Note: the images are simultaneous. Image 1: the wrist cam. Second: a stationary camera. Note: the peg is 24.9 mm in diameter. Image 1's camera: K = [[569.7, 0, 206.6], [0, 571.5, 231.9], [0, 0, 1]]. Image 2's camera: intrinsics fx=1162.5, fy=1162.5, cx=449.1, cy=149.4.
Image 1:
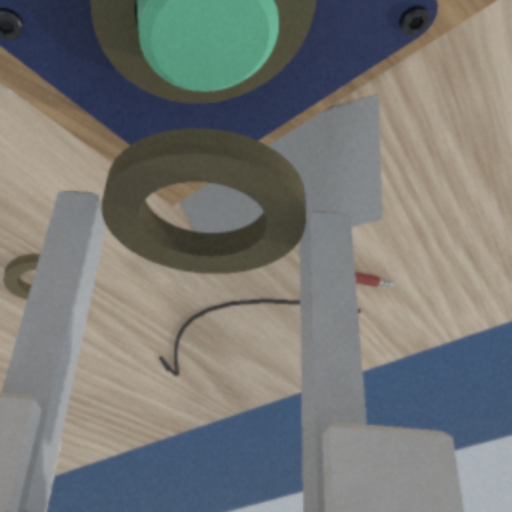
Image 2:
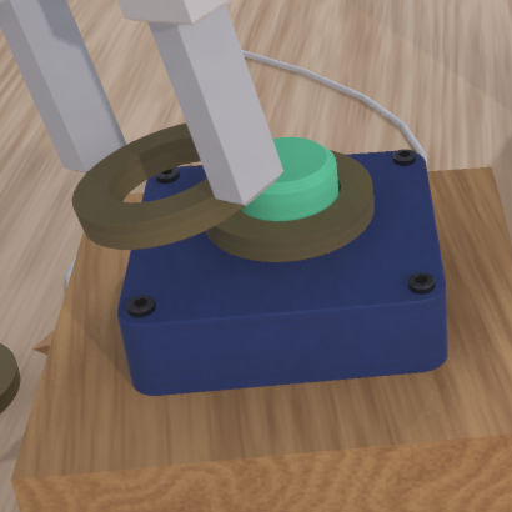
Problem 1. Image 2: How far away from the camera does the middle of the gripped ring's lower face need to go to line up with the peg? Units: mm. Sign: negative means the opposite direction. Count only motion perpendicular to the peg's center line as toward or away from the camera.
21.2

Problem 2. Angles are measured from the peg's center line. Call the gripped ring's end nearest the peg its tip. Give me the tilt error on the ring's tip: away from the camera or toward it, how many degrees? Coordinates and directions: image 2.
Toward the camera, 4.3°

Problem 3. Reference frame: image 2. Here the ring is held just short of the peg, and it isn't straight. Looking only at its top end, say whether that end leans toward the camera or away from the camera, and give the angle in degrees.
Away from the camera, 4.3°

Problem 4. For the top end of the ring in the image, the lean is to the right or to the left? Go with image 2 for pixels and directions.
left

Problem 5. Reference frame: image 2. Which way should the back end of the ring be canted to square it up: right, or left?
It should be canted right.

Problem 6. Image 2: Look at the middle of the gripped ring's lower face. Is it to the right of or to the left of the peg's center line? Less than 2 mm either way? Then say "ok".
left

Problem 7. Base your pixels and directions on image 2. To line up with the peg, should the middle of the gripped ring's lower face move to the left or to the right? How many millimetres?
24.4 mm right
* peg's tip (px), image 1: (210, 39)
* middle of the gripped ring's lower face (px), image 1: (205, 197)
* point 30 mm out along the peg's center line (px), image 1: (234, 159)
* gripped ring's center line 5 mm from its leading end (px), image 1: (203, 217)
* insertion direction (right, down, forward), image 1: [-0.11, -0.77, 0.62]
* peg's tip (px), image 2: (283, 158)
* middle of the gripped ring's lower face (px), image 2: (177, 193)
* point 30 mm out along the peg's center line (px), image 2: (270, 45)
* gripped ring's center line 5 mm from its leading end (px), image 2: (169, 173)
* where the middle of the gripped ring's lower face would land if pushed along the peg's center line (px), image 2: (182, 222)
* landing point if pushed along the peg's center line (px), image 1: (201, 171)

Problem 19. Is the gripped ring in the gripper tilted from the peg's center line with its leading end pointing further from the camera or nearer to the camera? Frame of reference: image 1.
nearer

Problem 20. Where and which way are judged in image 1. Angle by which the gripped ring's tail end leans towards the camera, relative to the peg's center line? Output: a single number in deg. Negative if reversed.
-3.6

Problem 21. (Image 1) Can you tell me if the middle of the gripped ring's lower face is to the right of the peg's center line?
no

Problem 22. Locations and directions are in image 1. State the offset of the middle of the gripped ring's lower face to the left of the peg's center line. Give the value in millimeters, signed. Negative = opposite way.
5.9

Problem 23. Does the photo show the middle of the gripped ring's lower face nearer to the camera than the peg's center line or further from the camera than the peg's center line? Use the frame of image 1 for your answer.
further

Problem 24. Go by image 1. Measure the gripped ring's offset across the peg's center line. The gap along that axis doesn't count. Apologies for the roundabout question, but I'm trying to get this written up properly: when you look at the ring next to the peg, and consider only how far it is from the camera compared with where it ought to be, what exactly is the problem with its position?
It's too far from the camera
